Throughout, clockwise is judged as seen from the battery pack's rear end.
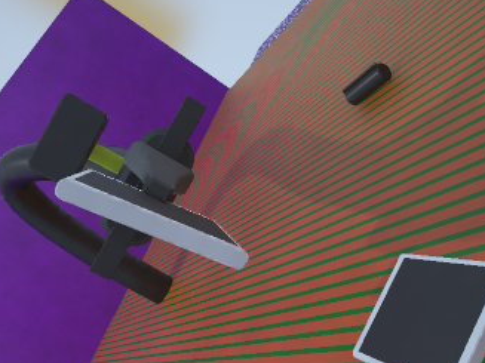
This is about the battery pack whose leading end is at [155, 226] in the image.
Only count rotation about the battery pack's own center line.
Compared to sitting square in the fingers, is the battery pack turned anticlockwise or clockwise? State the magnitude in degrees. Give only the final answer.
clockwise, 6°

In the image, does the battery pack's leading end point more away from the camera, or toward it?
toward
